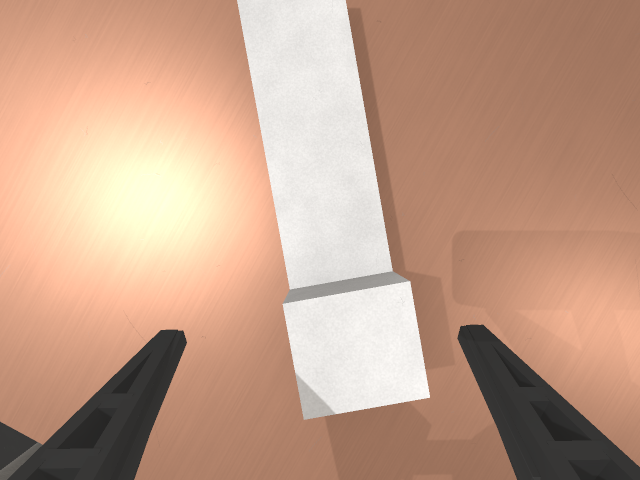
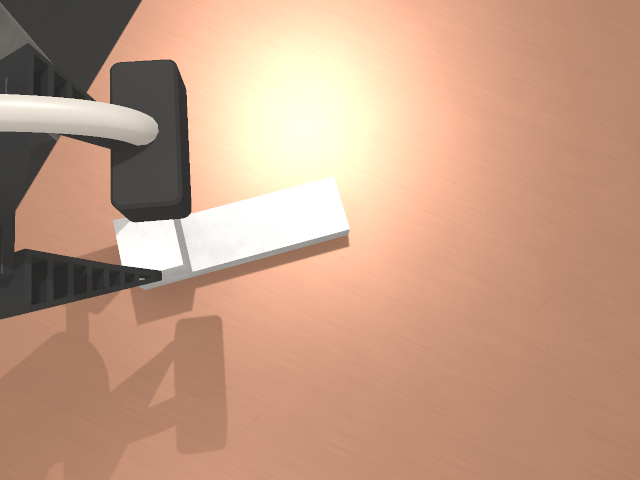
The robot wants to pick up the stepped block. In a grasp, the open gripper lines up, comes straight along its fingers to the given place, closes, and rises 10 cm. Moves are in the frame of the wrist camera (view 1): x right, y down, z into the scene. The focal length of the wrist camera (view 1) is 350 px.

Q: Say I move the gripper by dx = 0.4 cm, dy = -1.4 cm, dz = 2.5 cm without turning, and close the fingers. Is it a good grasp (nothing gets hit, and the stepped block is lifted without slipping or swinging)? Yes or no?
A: No

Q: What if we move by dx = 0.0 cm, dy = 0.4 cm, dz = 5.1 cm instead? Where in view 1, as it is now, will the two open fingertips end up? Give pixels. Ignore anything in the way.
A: [232, 311] and [409, 308]

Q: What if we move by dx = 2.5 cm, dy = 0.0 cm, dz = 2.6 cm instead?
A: [287, 315] and [501, 311]

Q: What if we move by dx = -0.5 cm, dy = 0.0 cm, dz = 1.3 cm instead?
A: [184, 323] and [423, 320]
